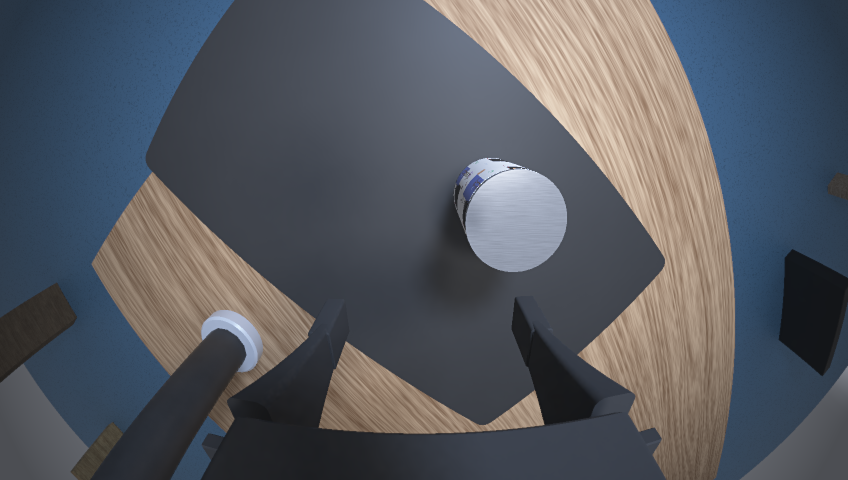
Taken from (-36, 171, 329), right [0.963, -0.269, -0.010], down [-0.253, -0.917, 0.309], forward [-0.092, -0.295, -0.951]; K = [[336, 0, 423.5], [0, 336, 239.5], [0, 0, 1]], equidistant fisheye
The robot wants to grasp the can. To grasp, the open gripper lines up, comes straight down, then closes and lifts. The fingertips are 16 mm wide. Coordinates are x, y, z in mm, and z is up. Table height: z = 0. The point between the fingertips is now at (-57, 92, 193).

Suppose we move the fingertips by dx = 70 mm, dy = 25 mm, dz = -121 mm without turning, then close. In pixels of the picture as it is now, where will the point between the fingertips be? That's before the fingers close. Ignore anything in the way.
(506, 186)

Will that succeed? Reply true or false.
true

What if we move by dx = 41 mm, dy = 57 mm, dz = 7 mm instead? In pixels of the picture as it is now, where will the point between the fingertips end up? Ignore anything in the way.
(493, 177)

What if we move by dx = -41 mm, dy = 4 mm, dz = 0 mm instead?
(346, 327)

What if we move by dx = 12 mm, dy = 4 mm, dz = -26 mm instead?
(449, 280)

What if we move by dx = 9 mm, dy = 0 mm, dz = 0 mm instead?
(447, 312)

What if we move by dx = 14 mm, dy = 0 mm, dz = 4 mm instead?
(459, 314)

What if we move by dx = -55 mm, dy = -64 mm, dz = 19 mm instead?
(363, 446)

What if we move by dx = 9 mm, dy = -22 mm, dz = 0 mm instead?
(458, 348)

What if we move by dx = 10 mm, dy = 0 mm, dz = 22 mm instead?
(454, 338)
